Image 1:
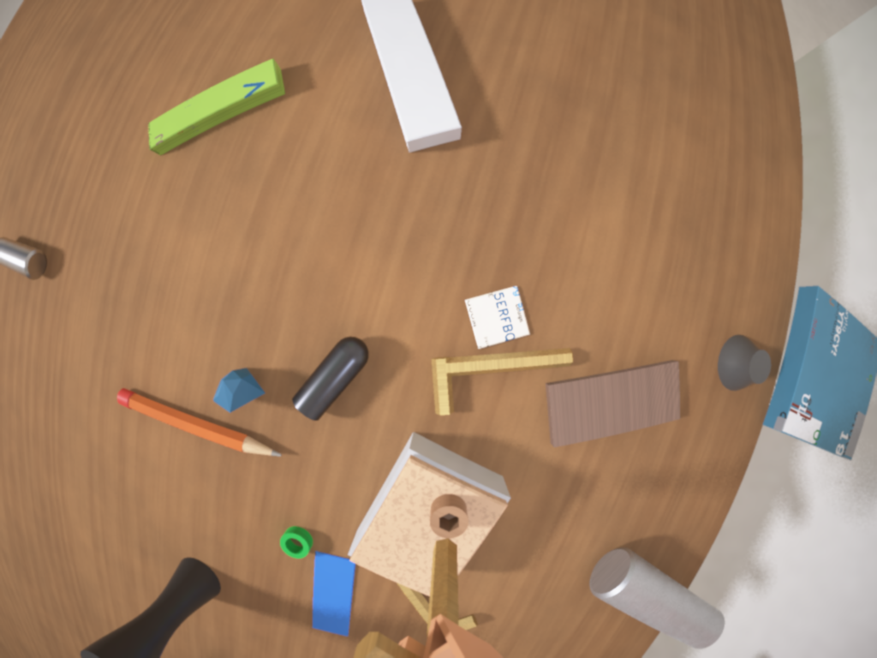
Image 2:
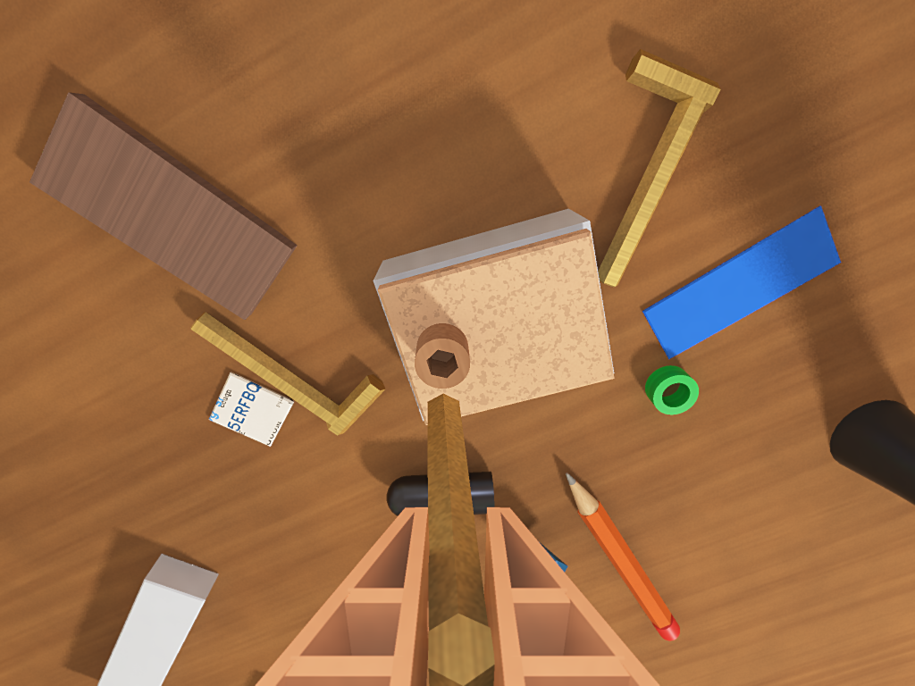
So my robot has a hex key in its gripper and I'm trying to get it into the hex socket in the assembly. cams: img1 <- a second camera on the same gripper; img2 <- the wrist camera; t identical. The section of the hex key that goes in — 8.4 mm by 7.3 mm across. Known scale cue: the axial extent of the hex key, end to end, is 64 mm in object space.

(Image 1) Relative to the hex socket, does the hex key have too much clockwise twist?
Yes.
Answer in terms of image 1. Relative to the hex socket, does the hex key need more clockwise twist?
No.
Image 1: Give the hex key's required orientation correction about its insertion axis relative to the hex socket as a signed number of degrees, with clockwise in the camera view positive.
-15°
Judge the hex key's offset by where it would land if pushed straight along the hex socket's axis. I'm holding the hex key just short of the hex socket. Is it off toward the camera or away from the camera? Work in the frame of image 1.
It's off toward the camera.
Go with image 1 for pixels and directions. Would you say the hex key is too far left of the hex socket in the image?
Yes
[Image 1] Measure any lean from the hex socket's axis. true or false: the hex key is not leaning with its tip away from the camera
true
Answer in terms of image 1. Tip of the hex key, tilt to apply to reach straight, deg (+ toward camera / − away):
-2°
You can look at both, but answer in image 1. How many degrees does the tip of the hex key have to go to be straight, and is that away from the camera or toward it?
2°, away from the camera
